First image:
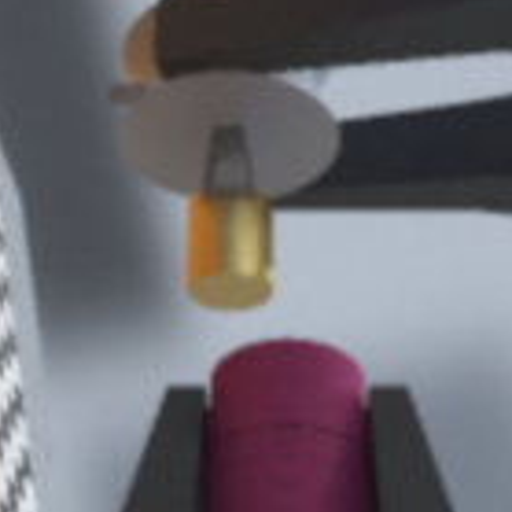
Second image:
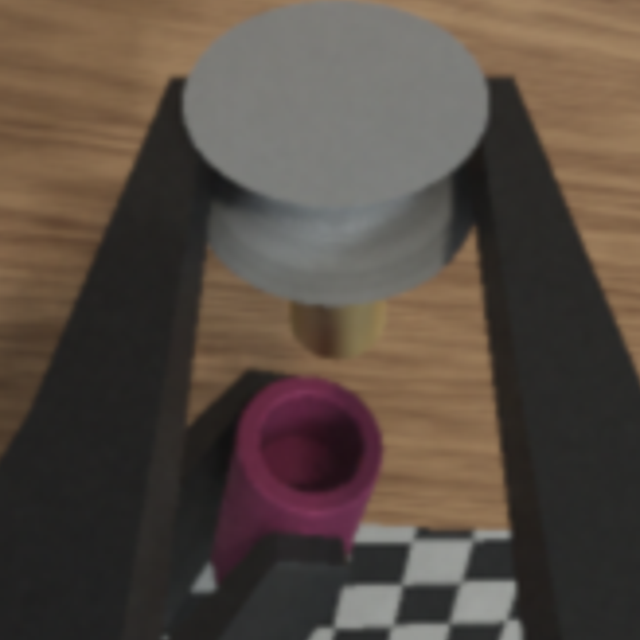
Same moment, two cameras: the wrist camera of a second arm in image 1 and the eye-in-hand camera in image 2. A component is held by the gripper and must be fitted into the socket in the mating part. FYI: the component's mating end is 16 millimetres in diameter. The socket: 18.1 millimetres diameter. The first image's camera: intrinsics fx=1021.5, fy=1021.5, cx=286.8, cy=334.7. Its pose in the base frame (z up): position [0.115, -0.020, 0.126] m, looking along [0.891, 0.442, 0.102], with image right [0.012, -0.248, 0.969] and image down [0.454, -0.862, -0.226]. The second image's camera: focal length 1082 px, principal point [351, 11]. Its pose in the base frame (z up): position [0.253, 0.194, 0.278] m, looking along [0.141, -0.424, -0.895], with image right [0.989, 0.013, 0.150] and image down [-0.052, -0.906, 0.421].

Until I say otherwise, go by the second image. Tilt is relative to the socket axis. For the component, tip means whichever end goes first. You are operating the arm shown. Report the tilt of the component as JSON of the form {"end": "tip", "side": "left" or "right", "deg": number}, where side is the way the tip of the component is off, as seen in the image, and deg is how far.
{"end": "tip", "side": "right", "deg": 9.8}
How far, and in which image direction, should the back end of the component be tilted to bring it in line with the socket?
9.8° to the right
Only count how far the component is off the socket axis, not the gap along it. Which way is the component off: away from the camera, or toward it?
away
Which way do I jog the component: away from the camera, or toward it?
toward
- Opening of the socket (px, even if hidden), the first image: [287, 379]
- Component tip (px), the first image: [230, 293]
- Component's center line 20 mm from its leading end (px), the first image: [230, 197]
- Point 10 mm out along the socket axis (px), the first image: [287, 330]
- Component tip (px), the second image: [337, 321]
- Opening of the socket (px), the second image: [311, 440]
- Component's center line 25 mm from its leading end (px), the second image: [336, 221]
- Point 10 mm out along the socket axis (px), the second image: [321, 408]
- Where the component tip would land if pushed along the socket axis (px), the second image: [318, 387]
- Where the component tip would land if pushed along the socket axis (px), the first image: [227, 387]
